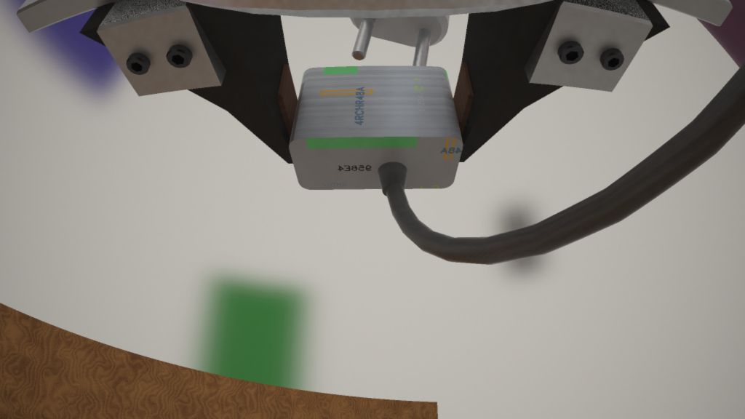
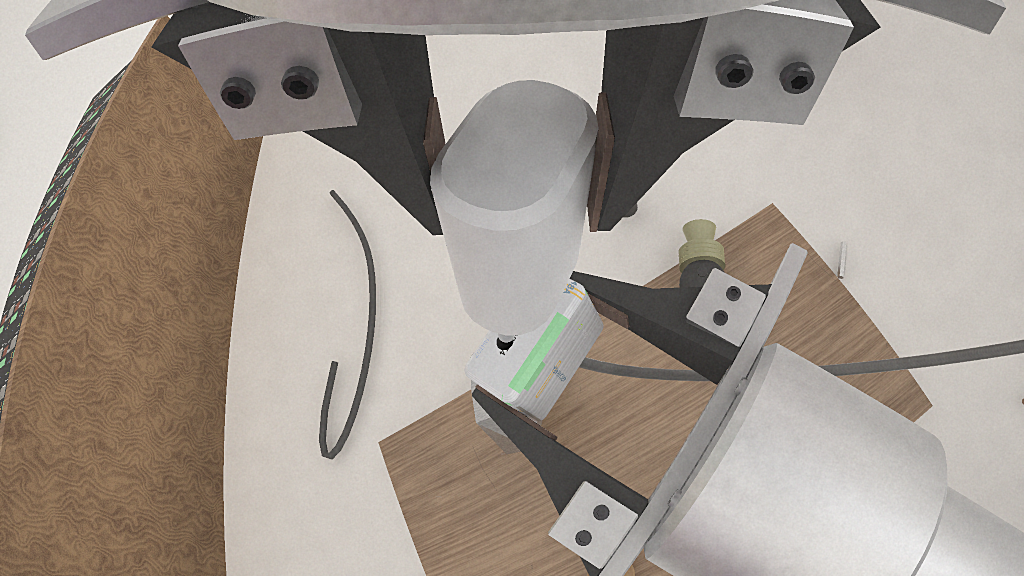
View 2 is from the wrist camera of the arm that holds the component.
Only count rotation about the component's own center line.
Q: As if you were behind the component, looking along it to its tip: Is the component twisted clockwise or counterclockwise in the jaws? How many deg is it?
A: 26 degrees clockwise
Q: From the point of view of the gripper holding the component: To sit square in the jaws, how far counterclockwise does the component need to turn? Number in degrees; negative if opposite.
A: 26
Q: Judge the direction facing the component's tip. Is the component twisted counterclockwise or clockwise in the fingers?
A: counterclockwise
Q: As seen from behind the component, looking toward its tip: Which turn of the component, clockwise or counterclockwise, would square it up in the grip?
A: counterclockwise
